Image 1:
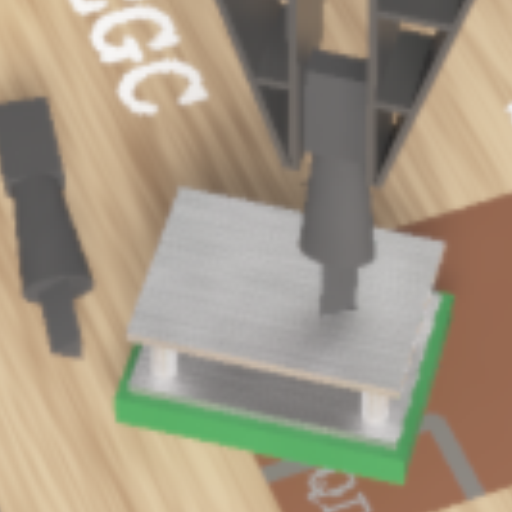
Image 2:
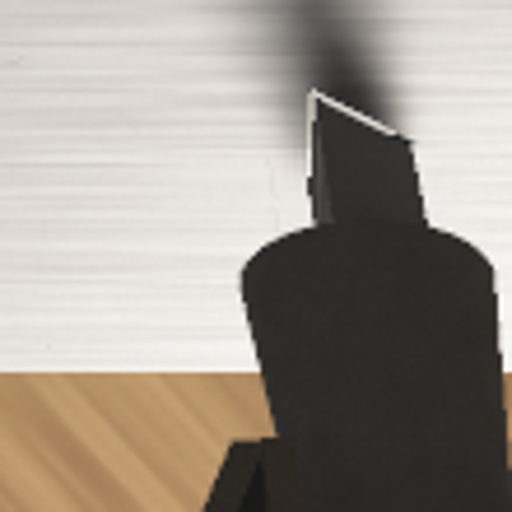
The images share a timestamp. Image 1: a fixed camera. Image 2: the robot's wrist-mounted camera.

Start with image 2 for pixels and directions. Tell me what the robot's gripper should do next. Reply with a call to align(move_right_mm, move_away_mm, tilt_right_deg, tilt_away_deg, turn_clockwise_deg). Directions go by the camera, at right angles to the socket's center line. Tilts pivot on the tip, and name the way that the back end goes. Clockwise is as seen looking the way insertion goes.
align(0.0, 0.0, 0, 0, 0)
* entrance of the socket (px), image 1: x=335, y=304
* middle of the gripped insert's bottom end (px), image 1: x=335, y=303
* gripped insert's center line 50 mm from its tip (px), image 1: x=341, y=120
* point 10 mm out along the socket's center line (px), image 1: x=336, y=269
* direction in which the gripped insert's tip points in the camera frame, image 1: [-0.04, 0.57, 0.82]
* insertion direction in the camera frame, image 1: [-0.04, 0.57, 0.82]
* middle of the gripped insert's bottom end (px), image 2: x=344, y=144
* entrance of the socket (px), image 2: x=344, y=143
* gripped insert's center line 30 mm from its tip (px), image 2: x=392, y=435
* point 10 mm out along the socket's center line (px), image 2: x=358, y=229
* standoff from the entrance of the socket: 0 mm
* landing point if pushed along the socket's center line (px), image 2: x=344, y=143
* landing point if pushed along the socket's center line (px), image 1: x=335, y=304
